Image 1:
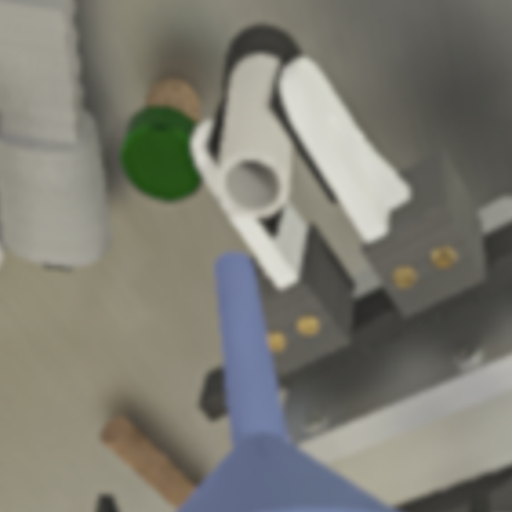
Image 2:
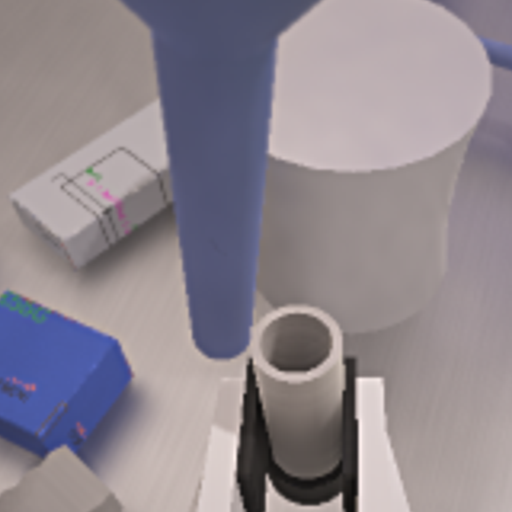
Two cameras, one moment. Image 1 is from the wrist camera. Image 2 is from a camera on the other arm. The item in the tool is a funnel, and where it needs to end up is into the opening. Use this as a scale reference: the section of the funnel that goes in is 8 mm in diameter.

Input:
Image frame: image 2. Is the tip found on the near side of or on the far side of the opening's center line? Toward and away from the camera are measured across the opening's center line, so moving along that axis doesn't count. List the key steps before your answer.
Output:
Image 2: tip at (221, 334), opening at (296, 342)
Image 1: tip at (233, 268), opening at (252, 185)
Let g be the gap along the axis, d the offset away from image 2's camera, and s the offset to the right in image 2
s ≈ -8.3 mm
In image 2 it looks 1.7 mm out along the axis: 0.57 g + 0.82 d + 0.07 s = 1.7
In image 1 it looks 12.7 mm out along the axis: 0.56 g - 0.47 d - 0.68 s = 12.7
Solving: g = 9.4 mm, d = -3.8 mm
Answer: near side
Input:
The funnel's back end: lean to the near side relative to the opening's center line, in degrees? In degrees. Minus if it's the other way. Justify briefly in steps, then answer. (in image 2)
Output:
If it were straight, the funnel would be seen about 36° from end-on
It's seen about 30° from end-on
Its back end leans 36 - 30 = 6° to the near side, so its tip points to the far side
Answer: 6
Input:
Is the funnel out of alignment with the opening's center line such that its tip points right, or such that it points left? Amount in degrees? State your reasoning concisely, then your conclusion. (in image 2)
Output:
Tip at (221, 334)
30 mm back along its center line: (217, 130)
If it were straight, that would be at (159, 101)
The difference has a component of 52.5 px right
At about 13.74 px/mm, that's 52.5 / 13.74 = 3.8 mm
Its back end leans asin(3.8 / 30) = 7° that way, so its tip points left
Answer: left, 7 deg
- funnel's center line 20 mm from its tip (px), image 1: (246, 353)
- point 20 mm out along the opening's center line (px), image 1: (244, 267)
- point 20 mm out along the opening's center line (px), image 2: (283, 229)
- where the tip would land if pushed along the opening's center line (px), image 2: (233, 379)
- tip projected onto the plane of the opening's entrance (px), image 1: (237, 231)
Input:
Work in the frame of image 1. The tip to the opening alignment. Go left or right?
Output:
right
